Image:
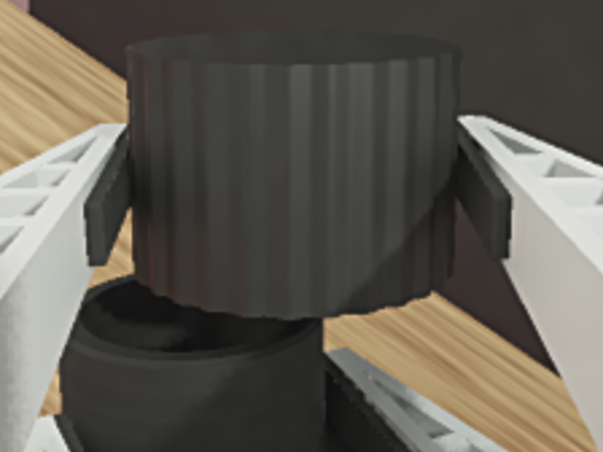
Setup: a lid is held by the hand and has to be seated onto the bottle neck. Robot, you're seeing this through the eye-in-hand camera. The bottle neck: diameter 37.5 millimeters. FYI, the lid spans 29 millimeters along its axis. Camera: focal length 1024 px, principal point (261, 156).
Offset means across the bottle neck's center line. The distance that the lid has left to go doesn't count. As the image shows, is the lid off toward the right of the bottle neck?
Yes
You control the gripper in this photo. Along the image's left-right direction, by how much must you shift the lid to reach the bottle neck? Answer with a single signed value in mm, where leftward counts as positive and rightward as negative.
+14.2 mm
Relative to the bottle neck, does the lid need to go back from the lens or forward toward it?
Back from the lens, 4.1 mm.
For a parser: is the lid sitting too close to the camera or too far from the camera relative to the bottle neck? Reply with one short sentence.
It is too close to the camera.
